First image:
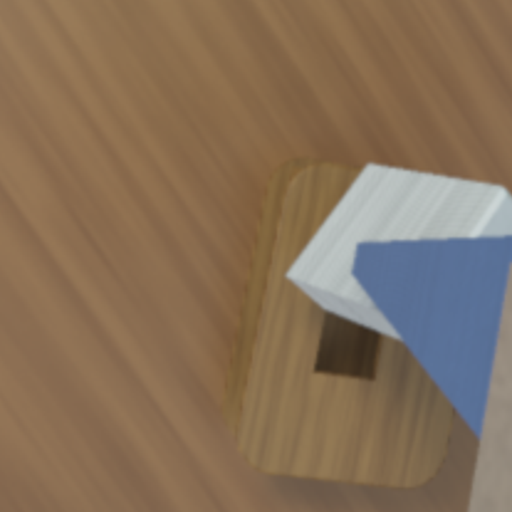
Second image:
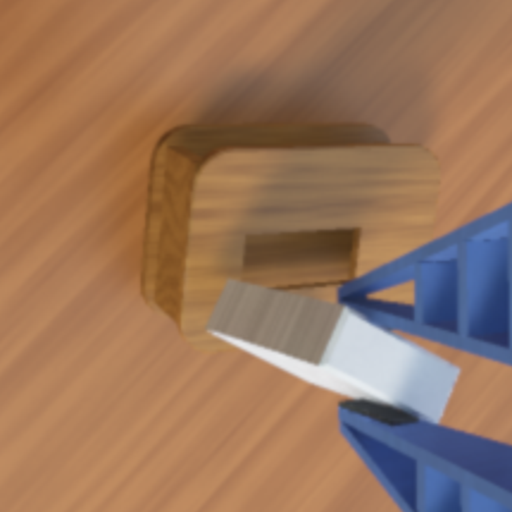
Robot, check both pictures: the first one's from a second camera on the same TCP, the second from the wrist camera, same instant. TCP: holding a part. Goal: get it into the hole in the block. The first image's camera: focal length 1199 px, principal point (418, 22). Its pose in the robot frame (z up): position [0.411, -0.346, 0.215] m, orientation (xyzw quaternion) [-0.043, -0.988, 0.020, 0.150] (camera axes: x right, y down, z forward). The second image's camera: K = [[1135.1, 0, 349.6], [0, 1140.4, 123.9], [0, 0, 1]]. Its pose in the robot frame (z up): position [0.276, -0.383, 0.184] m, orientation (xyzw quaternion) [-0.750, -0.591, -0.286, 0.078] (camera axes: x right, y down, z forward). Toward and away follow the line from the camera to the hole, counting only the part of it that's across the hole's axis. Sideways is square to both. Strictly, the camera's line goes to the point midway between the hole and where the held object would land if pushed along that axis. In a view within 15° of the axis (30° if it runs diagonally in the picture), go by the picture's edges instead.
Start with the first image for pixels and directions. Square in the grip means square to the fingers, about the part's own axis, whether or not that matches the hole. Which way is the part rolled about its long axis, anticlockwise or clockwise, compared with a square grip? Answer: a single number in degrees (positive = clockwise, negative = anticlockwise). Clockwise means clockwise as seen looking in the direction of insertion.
29.3

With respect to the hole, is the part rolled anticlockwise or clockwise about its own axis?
clockwise

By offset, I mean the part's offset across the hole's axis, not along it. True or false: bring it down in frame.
True

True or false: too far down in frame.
False

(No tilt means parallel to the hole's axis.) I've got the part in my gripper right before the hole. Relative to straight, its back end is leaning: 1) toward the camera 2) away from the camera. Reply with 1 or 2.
2

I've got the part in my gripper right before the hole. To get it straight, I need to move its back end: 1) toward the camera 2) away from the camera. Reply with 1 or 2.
1

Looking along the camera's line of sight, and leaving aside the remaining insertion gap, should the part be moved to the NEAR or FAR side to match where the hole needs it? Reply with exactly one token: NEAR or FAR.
FAR

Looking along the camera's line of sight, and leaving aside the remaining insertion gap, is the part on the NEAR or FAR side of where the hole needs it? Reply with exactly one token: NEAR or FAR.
NEAR
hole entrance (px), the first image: (358, 305)
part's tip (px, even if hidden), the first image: (344, 234)
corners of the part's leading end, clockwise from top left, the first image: (366, 170), (396, 198), (322, 301), (290, 273)
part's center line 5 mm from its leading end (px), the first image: (359, 239)
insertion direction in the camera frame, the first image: [-0.29, 0.05, 0.95]
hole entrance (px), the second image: (302, 260)
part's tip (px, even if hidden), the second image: (267, 330)
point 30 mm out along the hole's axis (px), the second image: (396, 322)
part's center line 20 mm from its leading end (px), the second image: (327, 348)
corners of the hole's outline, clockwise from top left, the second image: (245, 234), (361, 227), (354, 283), (239, 294)
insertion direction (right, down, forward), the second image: [-0.52, -0.22, 0.82]
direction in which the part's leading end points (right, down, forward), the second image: [-0.52, 0.02, 0.86]
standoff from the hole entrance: 0.011 m
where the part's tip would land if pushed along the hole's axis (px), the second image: (237, 306)
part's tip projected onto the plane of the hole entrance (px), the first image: (328, 227)
